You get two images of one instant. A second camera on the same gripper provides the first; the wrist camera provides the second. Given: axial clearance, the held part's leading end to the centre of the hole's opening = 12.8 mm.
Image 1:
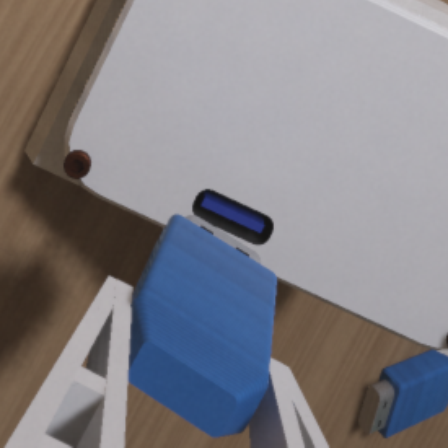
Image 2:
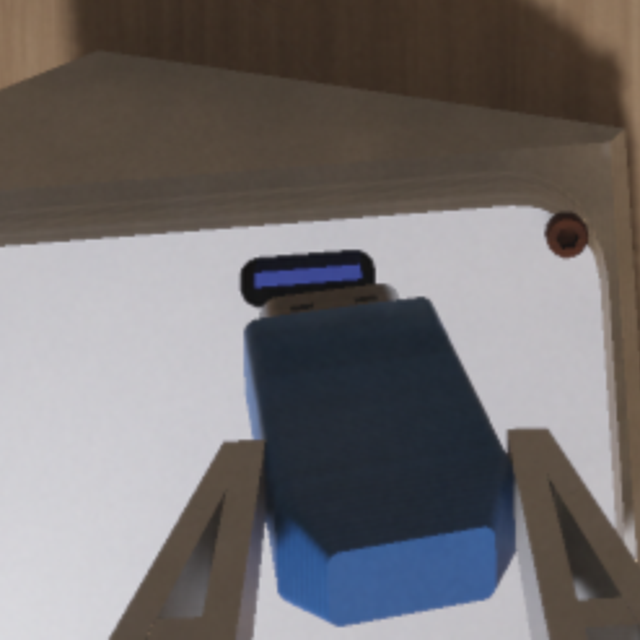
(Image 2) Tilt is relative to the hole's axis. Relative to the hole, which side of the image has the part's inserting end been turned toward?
Left
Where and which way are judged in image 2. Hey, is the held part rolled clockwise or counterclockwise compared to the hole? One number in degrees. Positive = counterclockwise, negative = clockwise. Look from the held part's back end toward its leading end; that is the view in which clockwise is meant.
-2.4
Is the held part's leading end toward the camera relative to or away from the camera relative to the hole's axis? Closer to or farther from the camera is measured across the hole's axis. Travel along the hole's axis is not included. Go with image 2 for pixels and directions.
toward
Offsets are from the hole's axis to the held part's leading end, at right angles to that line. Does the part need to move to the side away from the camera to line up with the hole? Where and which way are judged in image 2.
Yes
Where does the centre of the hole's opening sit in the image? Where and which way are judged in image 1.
[233, 217]
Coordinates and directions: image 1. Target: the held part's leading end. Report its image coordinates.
[218, 247]
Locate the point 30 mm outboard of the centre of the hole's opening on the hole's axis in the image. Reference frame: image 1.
[245, 299]
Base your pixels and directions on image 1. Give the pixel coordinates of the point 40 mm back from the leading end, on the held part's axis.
[188, 363]
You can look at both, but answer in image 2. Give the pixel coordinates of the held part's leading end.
[330, 314]
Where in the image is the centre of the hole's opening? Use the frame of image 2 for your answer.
[307, 278]
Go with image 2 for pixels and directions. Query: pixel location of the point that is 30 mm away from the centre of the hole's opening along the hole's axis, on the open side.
[295, 411]
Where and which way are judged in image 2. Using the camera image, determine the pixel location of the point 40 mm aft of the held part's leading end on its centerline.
[398, 529]
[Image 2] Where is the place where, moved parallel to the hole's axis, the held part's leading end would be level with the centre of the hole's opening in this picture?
[332, 265]
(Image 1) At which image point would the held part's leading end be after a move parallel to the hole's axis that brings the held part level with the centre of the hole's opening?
[215, 216]
